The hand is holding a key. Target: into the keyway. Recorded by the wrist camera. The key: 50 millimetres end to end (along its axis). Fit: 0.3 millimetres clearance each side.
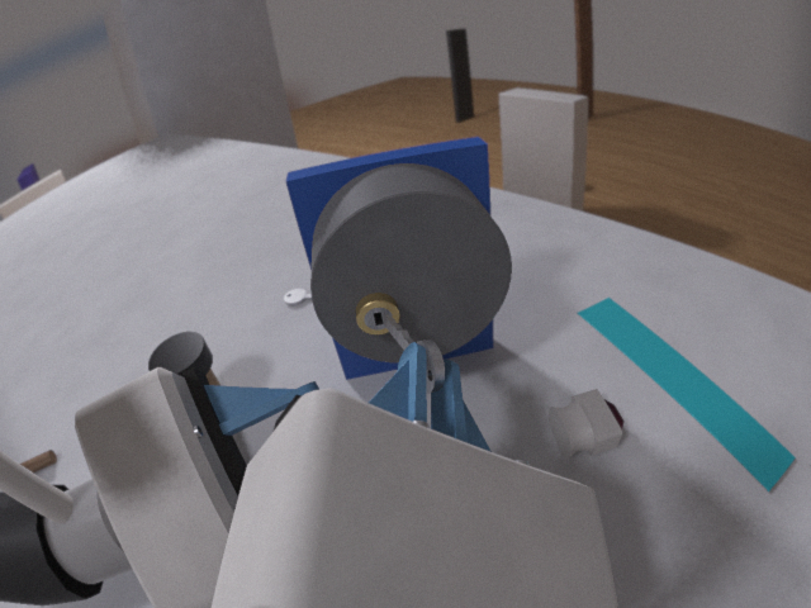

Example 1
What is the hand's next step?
Tilt the key's back end 15° to the left and 8° away from the viewer, pivoting on its leading end. Roll it 15° anticlockwise, as seen from its back end. Move the key 3 mm to the left and 1 mm away from the viewer. Then slide it straight in.

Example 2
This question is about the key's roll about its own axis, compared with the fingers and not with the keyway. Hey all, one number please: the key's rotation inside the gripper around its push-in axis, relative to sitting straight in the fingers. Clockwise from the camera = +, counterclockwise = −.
-30°
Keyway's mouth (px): (378, 318)
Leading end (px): (385, 316)
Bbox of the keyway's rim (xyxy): [373, 311, 383, 325]
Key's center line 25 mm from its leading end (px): (409, 344)
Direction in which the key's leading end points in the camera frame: [-0.39, -0.39, 0.83]

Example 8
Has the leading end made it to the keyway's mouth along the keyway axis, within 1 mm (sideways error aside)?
Yes
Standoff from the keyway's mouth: 1 mm
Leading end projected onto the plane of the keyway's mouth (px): (385, 315)
